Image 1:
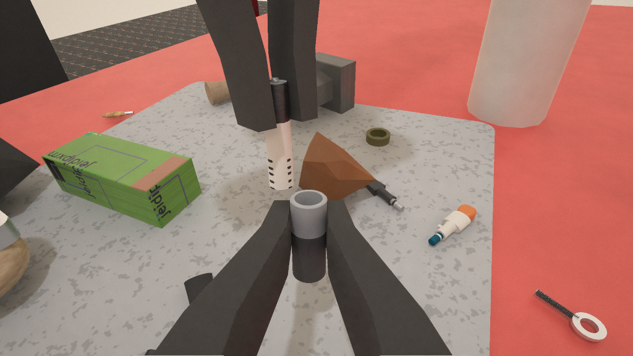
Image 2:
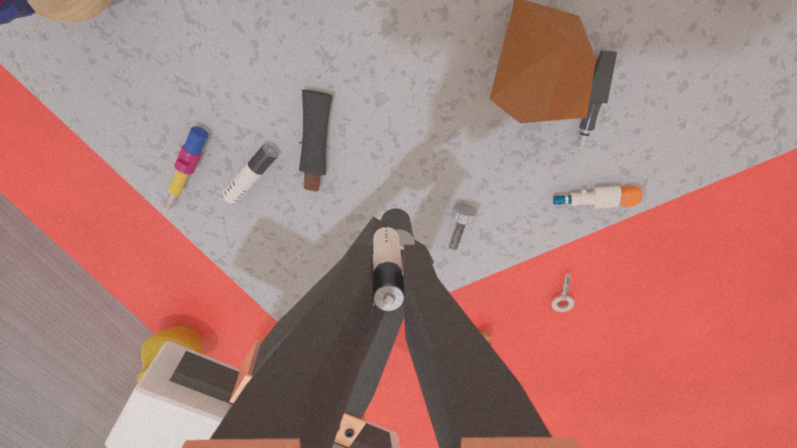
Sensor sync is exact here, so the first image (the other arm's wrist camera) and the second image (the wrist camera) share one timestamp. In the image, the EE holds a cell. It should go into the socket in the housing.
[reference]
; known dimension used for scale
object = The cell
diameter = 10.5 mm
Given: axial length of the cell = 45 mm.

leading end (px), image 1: (281,185)
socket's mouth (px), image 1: (308,198)
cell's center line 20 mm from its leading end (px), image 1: (278,141)
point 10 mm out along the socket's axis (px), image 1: (308,176)
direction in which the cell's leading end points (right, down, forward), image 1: [0.02, 0.90, 0.43]
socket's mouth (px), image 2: (399,261)
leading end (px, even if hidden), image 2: (386,238)
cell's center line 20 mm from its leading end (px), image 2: (387,261)
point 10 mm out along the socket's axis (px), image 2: (401,273)
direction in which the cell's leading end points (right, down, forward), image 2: [-0.04, -0.41, 0.91]
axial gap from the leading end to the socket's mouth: 2.1 mm
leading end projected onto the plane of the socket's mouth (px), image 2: (386,235)
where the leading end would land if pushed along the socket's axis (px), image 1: (281,189)
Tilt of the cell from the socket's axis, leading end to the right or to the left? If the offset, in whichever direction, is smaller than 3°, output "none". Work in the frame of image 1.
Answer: none
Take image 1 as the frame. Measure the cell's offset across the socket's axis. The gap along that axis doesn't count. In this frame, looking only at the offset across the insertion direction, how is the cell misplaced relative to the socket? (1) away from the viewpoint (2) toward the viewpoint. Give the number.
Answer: 1
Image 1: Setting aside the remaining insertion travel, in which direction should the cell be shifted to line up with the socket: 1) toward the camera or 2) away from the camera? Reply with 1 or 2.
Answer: 1
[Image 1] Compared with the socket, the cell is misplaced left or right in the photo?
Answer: Left
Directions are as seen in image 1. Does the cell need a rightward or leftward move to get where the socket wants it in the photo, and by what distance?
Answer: Rightward, 11.2 mm
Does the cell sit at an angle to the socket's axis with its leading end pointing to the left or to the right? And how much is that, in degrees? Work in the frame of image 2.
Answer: 0°
